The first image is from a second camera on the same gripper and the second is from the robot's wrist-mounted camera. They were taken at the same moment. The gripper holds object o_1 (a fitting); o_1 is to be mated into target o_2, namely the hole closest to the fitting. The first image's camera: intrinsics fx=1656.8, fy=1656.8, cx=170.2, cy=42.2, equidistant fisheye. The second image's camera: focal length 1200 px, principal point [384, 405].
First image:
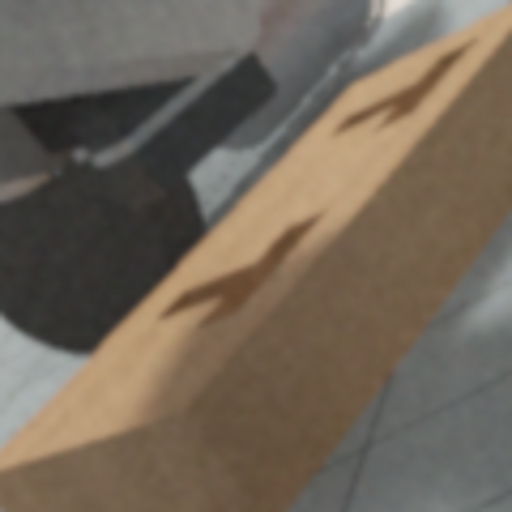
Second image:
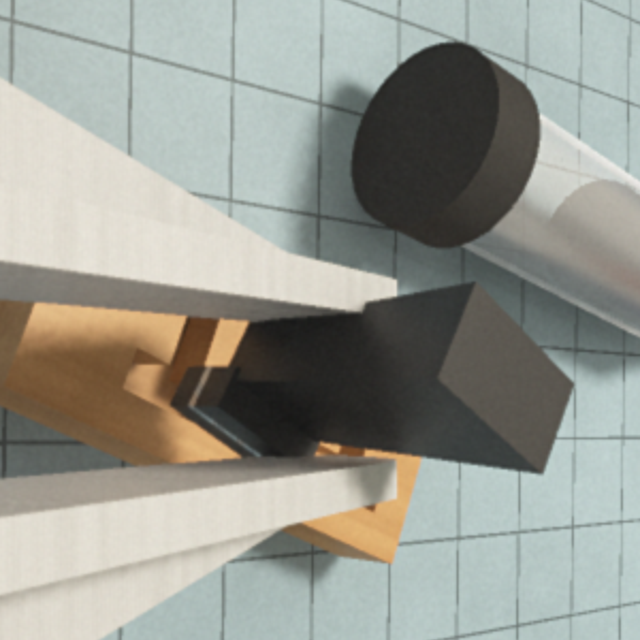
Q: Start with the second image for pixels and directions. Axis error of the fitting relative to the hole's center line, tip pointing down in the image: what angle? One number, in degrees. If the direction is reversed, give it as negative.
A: 0.0
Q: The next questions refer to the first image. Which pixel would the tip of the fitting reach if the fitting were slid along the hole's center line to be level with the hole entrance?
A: [252, 273]
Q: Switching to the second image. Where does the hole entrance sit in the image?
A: [190, 355]
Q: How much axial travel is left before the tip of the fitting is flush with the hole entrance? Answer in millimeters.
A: 11.6 mm
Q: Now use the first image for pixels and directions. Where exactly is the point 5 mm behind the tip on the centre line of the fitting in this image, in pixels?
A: [139, 117]
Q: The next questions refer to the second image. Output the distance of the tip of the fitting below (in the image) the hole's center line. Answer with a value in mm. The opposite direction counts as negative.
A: 3.5
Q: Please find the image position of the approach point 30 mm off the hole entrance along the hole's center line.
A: [350, 350]
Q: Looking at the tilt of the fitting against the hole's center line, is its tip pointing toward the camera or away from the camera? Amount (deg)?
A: 0.0°
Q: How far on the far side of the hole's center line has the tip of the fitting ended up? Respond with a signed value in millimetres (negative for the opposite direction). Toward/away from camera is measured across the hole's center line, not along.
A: -1.7
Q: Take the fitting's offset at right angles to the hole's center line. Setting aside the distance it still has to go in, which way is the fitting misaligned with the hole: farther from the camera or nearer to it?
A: Nearer
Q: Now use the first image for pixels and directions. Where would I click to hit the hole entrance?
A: [223, 284]
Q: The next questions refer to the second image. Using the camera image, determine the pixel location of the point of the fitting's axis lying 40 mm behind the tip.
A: [490, 381]
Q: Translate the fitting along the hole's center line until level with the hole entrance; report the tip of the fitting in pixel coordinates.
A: [180, 383]
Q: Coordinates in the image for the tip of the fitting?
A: [237, 382]
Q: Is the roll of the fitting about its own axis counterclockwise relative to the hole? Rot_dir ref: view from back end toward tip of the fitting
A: no
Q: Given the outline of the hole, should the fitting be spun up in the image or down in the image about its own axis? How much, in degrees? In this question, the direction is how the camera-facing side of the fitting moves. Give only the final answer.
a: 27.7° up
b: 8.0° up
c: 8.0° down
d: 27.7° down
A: c
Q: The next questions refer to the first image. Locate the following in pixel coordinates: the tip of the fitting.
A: [173, 165]
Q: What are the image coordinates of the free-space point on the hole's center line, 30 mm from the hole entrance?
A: [21, 6]
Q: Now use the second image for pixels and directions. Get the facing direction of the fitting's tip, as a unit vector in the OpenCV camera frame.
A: [-0.72, -0.01, 0.69]
